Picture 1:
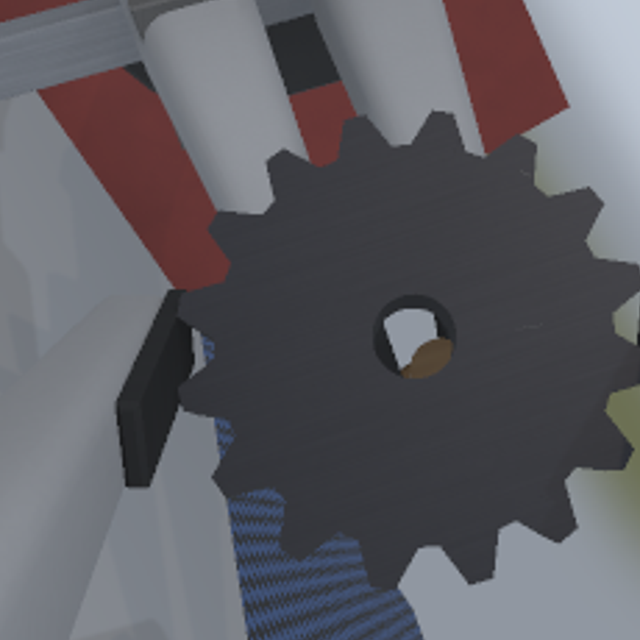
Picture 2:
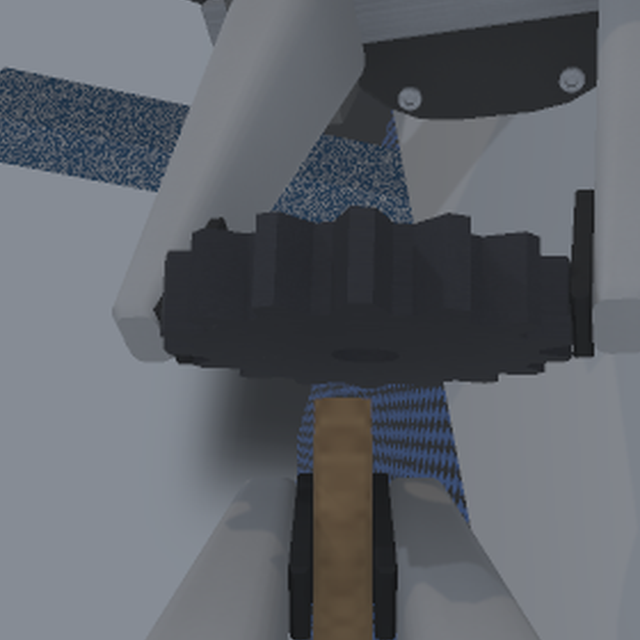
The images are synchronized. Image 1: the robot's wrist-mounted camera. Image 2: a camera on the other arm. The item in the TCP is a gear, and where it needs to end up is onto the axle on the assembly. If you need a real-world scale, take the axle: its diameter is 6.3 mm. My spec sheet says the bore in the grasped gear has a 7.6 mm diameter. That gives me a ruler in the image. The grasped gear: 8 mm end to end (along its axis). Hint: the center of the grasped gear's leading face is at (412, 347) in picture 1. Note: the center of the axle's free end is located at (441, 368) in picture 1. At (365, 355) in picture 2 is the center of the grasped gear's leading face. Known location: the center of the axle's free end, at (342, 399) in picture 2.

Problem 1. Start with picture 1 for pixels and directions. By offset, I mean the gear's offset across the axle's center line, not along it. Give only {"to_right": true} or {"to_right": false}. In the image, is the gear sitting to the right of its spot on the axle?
{"to_right": false}
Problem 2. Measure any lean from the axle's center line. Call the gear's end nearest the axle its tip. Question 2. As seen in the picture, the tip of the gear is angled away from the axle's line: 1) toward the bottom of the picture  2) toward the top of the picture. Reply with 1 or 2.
2
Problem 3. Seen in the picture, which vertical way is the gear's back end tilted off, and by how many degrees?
Down, 6°
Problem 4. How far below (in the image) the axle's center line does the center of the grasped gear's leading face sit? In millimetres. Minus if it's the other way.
-1.3
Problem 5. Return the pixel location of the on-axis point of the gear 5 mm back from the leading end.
(413, 340)
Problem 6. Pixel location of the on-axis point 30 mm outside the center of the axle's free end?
(457, 290)
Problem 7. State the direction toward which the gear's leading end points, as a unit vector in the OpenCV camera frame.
[0.01, 0.26, 0.97]
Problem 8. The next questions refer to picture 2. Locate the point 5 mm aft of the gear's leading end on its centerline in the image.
(366, 310)
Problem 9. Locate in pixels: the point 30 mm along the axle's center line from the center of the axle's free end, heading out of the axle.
(342, 131)
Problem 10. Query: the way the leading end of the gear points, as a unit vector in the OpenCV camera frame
[-0.03, 0.98, -0.19]
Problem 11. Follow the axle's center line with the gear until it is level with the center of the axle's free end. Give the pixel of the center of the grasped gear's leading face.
(365, 398)
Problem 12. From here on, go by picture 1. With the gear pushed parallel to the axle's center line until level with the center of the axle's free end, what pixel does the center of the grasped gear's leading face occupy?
(412, 356)
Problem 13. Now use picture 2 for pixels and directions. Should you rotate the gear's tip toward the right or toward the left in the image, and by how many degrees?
Toward the right, 2°
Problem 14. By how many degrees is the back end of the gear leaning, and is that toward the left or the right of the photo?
2°, toward the right.
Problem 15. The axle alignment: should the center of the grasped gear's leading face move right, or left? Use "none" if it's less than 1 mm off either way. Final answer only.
Left
